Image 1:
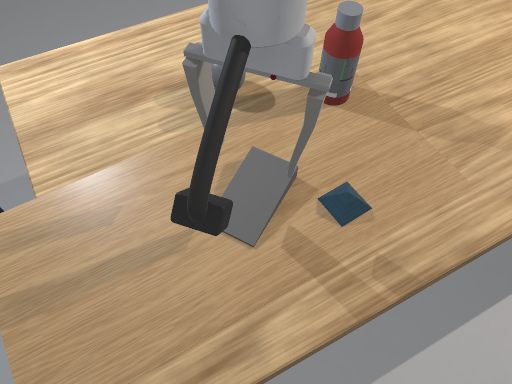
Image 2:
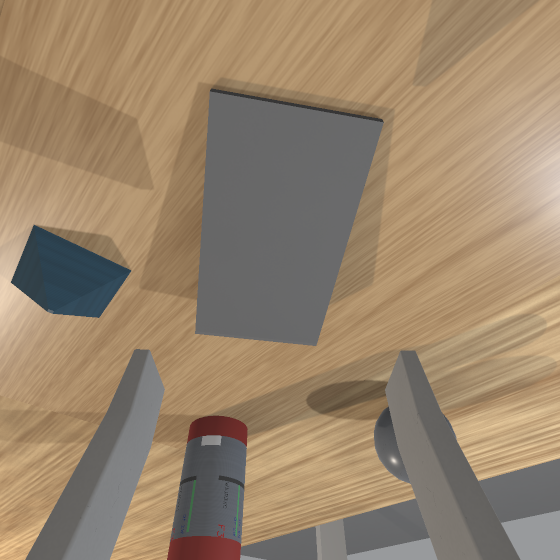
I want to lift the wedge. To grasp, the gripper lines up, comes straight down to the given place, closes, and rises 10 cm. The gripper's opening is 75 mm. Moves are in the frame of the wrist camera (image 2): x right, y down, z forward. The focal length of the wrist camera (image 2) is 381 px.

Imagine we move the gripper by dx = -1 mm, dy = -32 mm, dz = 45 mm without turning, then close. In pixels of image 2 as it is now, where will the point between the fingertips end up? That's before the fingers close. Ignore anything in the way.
(274, 273)

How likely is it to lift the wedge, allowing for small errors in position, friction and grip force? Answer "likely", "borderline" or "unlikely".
borderline

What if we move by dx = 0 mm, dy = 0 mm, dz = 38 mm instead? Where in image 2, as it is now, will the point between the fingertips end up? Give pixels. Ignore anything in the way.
(276, 349)

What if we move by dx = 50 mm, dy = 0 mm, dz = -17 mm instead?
(455, 386)

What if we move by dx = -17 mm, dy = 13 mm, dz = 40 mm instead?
(235, 380)

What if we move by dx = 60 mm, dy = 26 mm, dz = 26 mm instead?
(429, 421)
